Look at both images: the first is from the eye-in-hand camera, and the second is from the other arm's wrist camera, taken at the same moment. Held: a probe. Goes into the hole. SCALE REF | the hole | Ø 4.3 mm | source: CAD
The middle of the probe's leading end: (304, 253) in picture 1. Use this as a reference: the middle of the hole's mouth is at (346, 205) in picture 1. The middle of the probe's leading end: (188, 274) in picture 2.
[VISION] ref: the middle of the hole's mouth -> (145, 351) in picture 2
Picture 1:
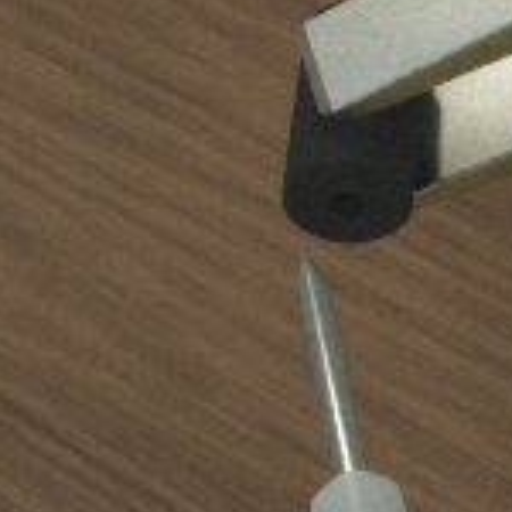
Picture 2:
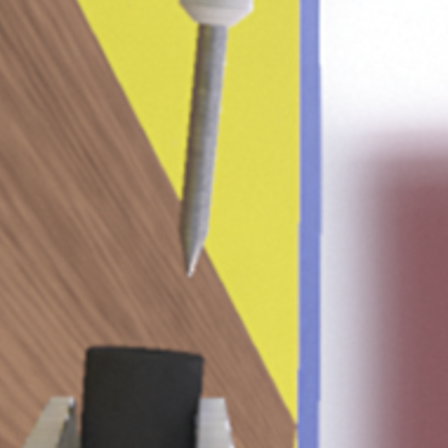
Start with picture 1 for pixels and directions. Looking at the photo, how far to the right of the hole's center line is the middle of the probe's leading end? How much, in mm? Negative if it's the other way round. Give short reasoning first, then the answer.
Tip at (304, 253), hole at (346, 205)
Gap along the axis ≈ 9.8 mm
Pushed straight in, it lands at (312, 183)
Its miss has a component of 35.8 px to the left
Scale that way ≈ 8.99 px/mm
Offset = 35.8 / 8.99 = 4.0 mm
Answer: -4.0
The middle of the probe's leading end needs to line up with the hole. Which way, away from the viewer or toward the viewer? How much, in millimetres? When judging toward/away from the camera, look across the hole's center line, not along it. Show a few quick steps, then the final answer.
Picture 1: tip at (304, 253), hole at (346, 205)
Picture 2: tip at (188, 274), hole at (145, 351)
Let g be the gap along the axis, d the offset away from picture 1's camera, and s the offset to the right in picture 1
s ≈ -4.0 mm
In picture 1 it looks 5.5 mm out along the axis: 0.78 g + 0.63 d + 0.01 s = 5.5
In picture 2 it looks 4.7 mm across the axis (right is positive): -0.88 d - 0.47 s = 4.7
Solving: g = 9.7 mm, d = -3.2 mm
Answer: 3.2 mm away
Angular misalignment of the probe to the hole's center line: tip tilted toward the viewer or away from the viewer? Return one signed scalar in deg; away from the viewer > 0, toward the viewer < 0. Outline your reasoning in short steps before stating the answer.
If it were straight, the probe would be seen about 53° from end-on
It's seen about 46° from end-on
Its tail end leans 53 - 46 = 7° toward the viewer, so its tip points away from the viewer
Answer: 7
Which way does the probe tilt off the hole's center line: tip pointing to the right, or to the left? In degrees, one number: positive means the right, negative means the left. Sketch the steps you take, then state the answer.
Tip at (304, 253)
30 mm back along its center line: (350, 475)
If it were straight, that would be at (278, 498)
The difference has a component of 69.5 px to the right
At about 10.33 px/mm, that's 69.5 / 10.33 = 6.7 mm
Its tail end leans asin(6.7 / 30) = 13° that way, so its tip points to the left
Answer: -13
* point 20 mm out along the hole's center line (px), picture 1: (331, 352)
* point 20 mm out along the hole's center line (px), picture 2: (157, 189)
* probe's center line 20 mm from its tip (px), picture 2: (204, 116)
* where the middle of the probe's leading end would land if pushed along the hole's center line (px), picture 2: (183, 353)
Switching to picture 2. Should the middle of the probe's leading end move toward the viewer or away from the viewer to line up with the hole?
toward
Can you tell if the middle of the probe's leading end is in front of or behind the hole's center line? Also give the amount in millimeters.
2.1 mm behind
